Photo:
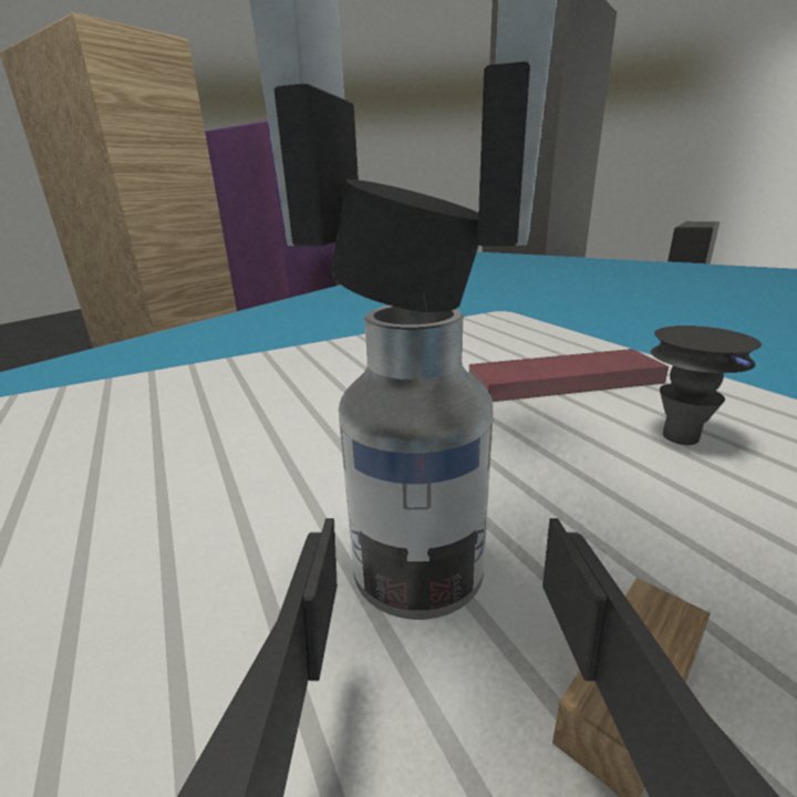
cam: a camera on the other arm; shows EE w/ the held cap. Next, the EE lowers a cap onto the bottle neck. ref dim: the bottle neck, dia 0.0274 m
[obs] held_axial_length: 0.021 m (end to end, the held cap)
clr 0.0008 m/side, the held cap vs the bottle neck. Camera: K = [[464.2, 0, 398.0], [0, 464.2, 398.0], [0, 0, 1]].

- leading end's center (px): (396, 286)
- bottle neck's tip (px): (413, 314)
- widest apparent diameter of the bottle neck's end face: 95 px
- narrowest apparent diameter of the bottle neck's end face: 24 px
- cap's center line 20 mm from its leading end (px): (416, 203)
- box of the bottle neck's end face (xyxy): [366, 303, 461, 326]
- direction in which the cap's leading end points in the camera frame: [-0.23, 0.85, 0.47]
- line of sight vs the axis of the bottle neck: 76°
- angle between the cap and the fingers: 16°
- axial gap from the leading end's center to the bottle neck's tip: 9 mm
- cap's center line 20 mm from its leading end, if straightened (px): (393, 200)
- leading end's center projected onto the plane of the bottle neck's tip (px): (397, 322)
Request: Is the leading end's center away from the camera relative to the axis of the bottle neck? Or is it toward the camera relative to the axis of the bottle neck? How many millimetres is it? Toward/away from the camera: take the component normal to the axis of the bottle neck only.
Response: toward, 9 mm
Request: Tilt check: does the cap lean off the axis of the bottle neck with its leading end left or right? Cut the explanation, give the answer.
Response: left
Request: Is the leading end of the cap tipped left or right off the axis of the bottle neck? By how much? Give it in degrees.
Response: left, 15°
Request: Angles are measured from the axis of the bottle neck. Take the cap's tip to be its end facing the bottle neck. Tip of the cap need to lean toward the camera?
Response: Yes
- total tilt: 16°
